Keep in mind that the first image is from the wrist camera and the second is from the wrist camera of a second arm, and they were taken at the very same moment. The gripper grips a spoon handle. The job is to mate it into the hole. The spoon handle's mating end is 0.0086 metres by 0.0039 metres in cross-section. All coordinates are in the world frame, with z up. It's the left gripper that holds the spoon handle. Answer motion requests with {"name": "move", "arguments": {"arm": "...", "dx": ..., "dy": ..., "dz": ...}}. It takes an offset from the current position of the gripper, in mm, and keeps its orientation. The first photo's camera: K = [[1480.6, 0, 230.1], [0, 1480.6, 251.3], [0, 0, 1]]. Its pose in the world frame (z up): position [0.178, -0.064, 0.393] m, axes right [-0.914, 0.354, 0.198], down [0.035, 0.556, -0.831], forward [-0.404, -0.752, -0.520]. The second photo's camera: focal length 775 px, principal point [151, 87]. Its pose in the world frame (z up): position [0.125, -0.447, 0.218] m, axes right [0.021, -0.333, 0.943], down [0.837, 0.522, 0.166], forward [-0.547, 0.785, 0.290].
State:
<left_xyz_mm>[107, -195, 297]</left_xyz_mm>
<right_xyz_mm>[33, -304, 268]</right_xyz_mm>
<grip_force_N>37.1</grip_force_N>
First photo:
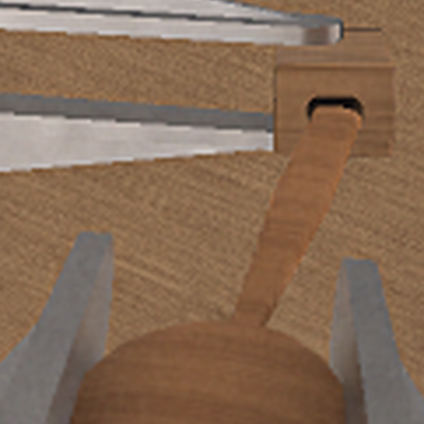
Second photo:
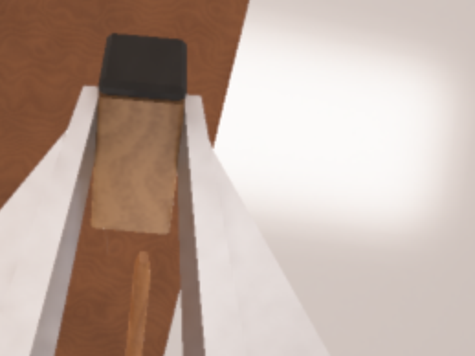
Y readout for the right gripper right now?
-304 mm

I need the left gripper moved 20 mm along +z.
{"name": "move", "arguments": {"arm": "left", "dx": 0, "dy": 0, "dz": 20}}

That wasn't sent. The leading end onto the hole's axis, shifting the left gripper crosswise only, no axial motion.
{"name": "move", "arguments": {"arm": "left", "dx": 0, "dy": 1, "dz": -4}}

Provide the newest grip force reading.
37.1 N
